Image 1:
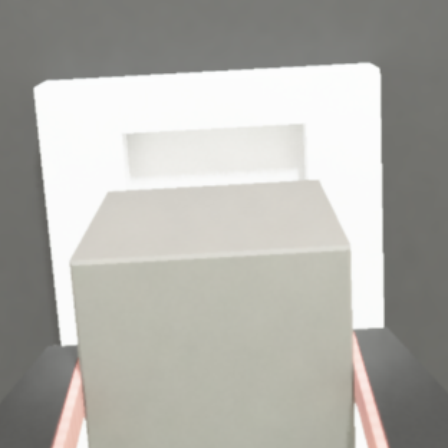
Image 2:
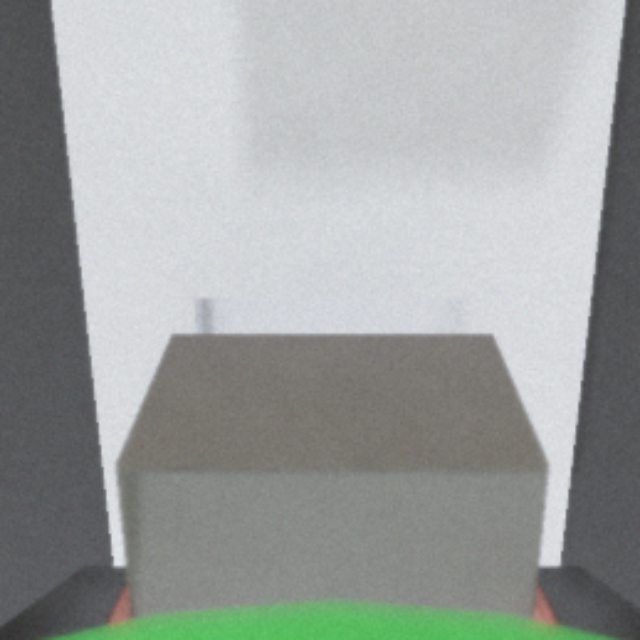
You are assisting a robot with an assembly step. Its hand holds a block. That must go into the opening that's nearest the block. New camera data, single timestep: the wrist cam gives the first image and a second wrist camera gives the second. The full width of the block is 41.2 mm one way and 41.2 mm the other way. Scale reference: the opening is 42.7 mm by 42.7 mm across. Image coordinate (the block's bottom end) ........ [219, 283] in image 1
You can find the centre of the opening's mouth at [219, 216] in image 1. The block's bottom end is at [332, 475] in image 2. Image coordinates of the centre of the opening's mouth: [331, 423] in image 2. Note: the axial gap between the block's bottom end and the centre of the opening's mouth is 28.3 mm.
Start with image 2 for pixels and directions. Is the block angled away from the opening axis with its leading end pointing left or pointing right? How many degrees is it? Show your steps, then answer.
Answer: Leading end at [332, 475]
30 mm back along its center line: [332, 599]
If it were straight, that would be at [332, 599]
The difference has a component of 0.0 px left
At about 9.05 px/mm, that's 0.0 / 9.05 = 0.0 mm
Its tail end leans asin(0.0 / 30) = 0° that way
Answer: 0°
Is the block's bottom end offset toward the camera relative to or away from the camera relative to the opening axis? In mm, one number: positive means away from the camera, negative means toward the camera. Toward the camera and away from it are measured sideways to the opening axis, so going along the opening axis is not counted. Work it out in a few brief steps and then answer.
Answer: Image 2: leading end at [332, 475], opening at [331, 423]
Image 1: leading end at [219, 283], opening at [219, 216]
Let g be the gap along the axis, d the offset away from image 2's camera, and s the offset to the right in image 2
s ≈ 0.1 mm
In image 2 it looks 7.1 mm out along the axis: 0.41 g + 0.91 d = 7.1
In image 1 it looks 13.3 mm out along the axis: 0.3 g - 0.95 d + 0.07 s = 13.3
Solving: g = 28.4 mm, d = -5.0 mm
Answer: -5.0
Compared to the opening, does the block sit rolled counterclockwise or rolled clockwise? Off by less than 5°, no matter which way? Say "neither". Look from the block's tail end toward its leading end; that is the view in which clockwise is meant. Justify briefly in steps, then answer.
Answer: Across its leading end, its midline runs from [186, 475] to [478, 475]
Matched to the opening, that would run from [186, 475] to [478, 475]
So it's rolled about 0°
Answer: neither
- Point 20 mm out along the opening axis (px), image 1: [218, 245]
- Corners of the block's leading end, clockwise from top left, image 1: [111, 192], [315, 181], [322, 369], [127, 380]
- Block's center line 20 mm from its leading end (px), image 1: [219, 328]
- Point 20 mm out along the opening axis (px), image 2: [331, 479]
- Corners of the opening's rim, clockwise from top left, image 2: [194, 298], [469, 298], [454, 535], [208, 535]
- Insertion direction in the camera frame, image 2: [0.00, -0.44, 0.90]
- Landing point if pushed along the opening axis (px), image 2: [332, 395]
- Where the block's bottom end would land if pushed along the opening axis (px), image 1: [220, 236]
